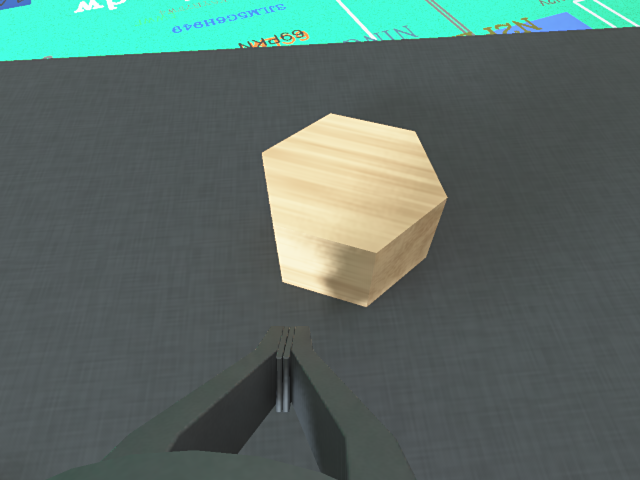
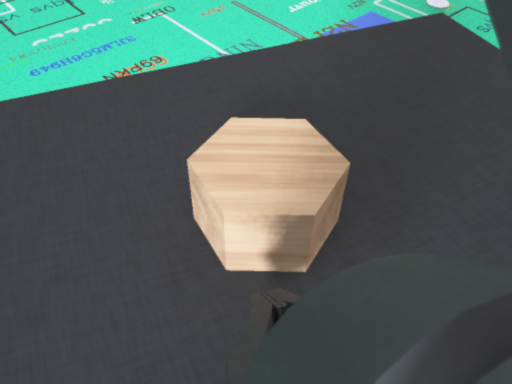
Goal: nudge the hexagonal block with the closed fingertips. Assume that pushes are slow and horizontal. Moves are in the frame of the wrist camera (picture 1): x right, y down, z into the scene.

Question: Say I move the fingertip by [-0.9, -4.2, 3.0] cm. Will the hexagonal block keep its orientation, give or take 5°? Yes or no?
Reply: No

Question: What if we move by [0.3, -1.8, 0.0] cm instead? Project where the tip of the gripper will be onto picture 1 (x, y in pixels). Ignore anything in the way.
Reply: [300, 295]

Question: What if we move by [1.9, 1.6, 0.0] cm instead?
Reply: [349, 397]

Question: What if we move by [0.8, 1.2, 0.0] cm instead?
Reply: [316, 386]

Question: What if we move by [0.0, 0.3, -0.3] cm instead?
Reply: [289, 361]

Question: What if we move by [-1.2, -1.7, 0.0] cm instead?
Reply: [252, 296]

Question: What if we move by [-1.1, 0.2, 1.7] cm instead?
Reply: [263, 343]

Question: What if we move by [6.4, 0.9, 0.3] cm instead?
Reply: [483, 375]
